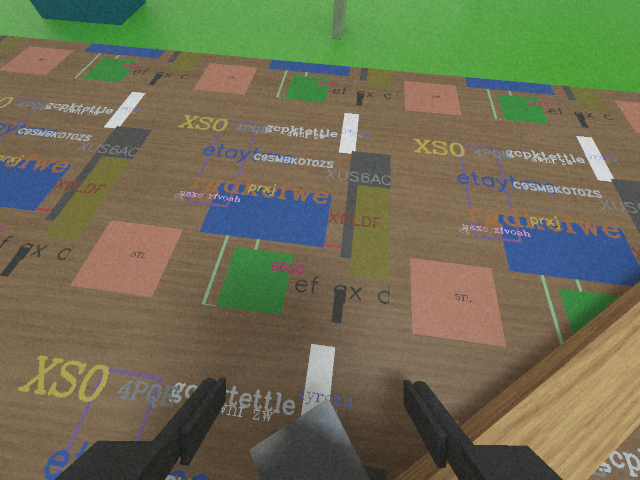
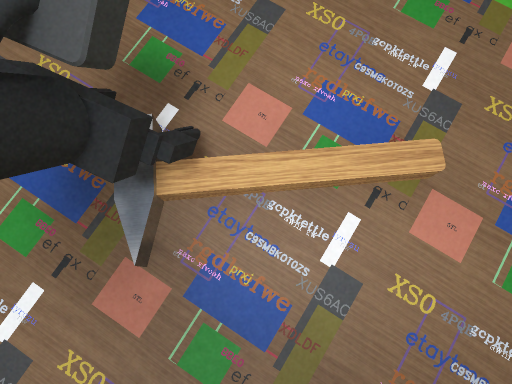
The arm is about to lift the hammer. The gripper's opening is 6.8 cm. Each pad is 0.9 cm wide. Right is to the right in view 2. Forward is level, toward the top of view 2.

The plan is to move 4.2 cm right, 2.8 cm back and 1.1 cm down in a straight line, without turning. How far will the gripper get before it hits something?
About 1.8 cm
